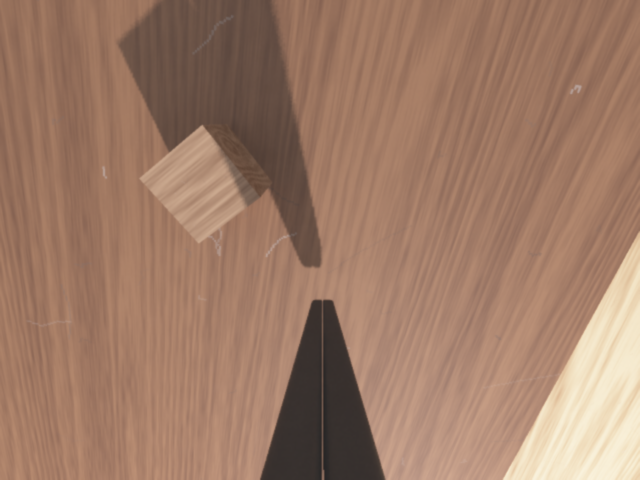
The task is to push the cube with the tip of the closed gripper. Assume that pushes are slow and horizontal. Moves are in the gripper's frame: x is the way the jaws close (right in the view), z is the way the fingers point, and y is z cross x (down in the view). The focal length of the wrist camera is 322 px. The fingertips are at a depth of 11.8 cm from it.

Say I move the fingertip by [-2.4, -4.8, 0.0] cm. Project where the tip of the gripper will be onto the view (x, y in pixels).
[245, 176]

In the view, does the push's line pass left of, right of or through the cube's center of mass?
Right of it

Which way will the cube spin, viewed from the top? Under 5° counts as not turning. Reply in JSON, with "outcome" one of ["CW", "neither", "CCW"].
{"outcome": "CCW"}
